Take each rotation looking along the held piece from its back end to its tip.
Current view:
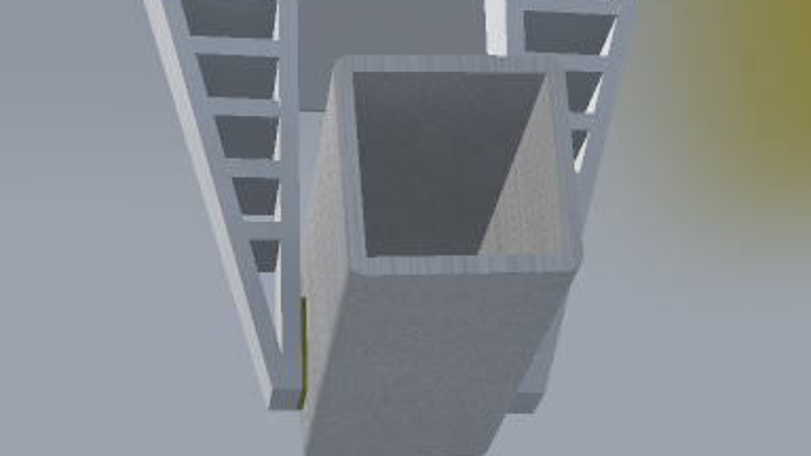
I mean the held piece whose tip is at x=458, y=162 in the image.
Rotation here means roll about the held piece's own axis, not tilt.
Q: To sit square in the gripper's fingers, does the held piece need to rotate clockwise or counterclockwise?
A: counterclockwise
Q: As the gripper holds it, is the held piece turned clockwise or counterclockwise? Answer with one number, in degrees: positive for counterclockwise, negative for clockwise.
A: -3
